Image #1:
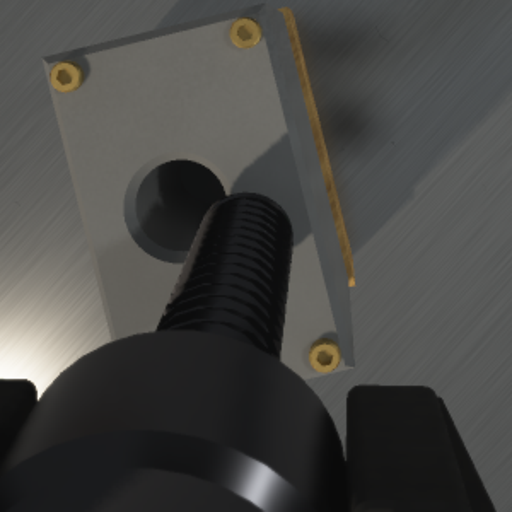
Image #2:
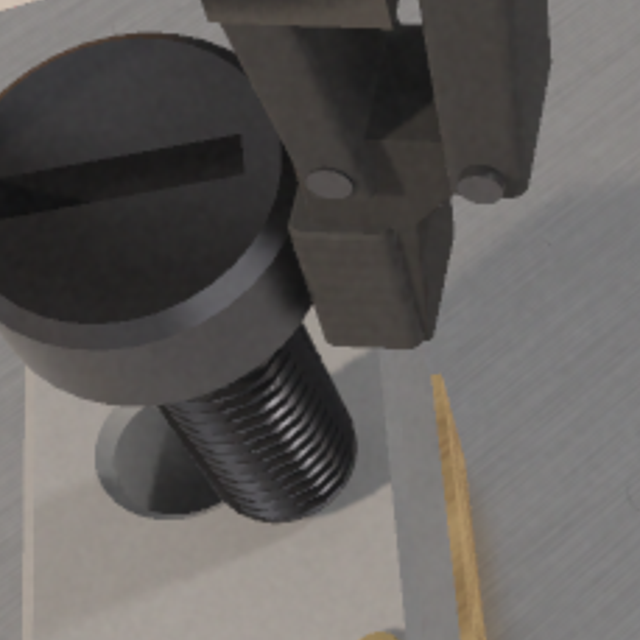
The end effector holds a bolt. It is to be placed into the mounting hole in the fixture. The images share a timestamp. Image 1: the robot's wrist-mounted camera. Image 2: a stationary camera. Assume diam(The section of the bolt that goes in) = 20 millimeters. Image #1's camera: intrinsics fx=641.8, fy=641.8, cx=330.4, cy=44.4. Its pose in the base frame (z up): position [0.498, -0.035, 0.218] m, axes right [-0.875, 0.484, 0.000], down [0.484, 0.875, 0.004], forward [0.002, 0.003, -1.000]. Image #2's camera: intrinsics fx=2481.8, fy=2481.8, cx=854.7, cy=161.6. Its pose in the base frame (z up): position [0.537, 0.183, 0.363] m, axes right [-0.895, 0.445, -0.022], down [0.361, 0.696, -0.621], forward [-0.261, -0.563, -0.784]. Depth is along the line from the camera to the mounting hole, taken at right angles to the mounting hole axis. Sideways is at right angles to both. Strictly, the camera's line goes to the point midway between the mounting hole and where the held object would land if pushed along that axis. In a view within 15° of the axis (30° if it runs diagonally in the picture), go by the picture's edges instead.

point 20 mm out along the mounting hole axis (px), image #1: (153, 235)
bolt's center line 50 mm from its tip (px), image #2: (187, 291)
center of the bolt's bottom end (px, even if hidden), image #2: (285, 456)
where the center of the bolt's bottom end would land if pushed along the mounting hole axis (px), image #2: (292, 473)
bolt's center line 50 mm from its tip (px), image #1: (201, 408)

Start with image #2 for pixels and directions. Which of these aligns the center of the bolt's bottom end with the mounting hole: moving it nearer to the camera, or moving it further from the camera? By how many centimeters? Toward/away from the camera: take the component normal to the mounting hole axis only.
further, 1.1 cm

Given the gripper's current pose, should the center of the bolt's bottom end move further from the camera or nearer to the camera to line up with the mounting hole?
further
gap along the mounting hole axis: 0.4 cm
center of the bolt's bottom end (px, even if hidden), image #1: (247, 234)

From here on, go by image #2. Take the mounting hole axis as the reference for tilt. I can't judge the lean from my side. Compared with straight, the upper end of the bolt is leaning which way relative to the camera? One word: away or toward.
toward

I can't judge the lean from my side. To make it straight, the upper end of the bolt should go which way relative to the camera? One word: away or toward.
away

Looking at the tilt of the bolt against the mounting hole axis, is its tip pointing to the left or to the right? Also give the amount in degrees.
right, 4°

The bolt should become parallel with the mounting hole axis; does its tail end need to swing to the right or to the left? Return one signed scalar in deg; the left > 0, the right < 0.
-4
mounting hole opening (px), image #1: (179, 207)
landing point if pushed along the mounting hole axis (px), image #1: (250, 228)
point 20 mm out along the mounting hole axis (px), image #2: (149, 359)
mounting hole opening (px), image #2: (185, 441)
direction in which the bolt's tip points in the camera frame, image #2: [0.02, 0.48, 0.88]

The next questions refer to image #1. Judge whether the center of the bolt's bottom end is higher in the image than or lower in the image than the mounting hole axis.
lower

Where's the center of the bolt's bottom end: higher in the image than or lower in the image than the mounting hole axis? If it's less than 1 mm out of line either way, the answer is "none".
lower
